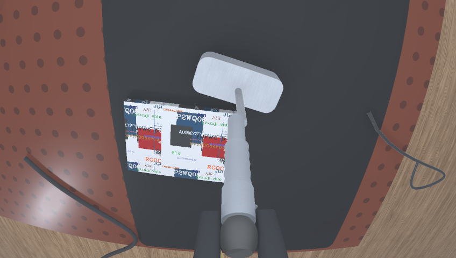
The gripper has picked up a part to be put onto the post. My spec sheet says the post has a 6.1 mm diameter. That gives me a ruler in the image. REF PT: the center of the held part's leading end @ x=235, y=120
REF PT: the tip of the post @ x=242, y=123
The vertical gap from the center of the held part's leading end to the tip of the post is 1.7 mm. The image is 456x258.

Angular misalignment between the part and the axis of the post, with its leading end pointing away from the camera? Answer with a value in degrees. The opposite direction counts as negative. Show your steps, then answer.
If it were straight, the part would be seen about 26° from end-on
It's seen about 38° from end-on
Its rear end leans 38 - 26 = 12° away from the camera, so its leading end points towards the camera
=> -12
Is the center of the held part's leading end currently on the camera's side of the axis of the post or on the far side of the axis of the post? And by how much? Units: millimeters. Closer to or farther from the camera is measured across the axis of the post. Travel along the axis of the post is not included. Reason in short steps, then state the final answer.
Leading end at x=235, y=120, post at x=242, y=123
Gap along the axis ≈ 1.7 mm
Pushed straight on, it lands at x=235, y=119
Its miss has a component of 5.3 px towards the camera
Scale that way ≈ 1.4 px/mm
Offset = 5.3 / 1.4 = 3.8 mm
=> 3.8 mm to the camera's side
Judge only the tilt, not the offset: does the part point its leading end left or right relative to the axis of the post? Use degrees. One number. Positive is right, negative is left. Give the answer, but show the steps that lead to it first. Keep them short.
Leading end at x=235, y=120
50 mm back along its center line: x=237, y=183
If it were straight, that would be at x=239, y=167
The difference has a component of 4.0 px left
At about 2.09 px/mm, that's 4.0 / 2.09 = 1.9 mm
Its rear end leans asin(1.9 / 50) = 2° that way, so its leading end points right
=> +2
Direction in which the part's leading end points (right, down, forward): [0.01, -0.65, 0.76]
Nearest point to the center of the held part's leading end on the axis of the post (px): x=242, y=125
